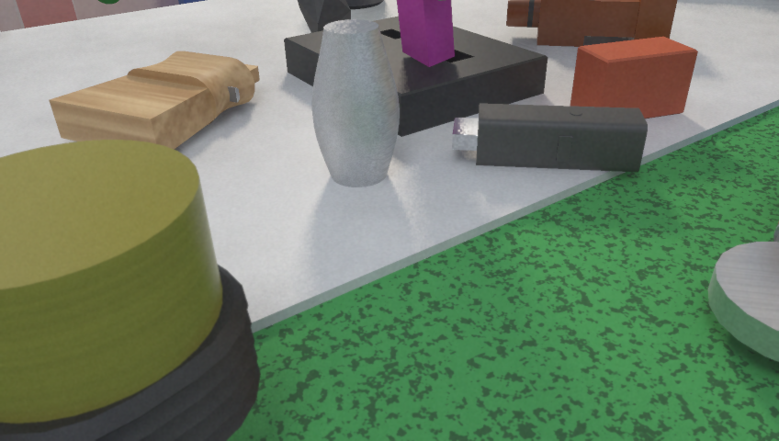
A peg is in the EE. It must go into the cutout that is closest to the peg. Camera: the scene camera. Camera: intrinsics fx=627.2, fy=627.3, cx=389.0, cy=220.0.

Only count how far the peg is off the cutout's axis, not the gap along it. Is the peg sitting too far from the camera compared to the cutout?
No
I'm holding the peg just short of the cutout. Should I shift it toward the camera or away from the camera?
I should shift it away from the camera.
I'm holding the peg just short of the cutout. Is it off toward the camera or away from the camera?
It's off toward the camera.
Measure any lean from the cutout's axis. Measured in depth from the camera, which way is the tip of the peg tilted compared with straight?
Away from the camera
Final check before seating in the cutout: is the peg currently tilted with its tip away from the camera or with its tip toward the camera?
It is tilted with its tip 9° away from the camera.
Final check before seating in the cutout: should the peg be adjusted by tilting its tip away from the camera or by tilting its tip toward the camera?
It should be adjusted by tilting its tip 9° toward the camera.
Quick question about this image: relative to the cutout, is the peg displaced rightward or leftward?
It's displaced leftward.
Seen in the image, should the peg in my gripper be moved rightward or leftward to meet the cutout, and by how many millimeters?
Rightward, 6.5 mm
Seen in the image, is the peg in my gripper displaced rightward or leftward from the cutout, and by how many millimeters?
Leftward, 6.5 mm
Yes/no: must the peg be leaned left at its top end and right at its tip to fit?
no
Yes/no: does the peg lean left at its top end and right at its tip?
yes
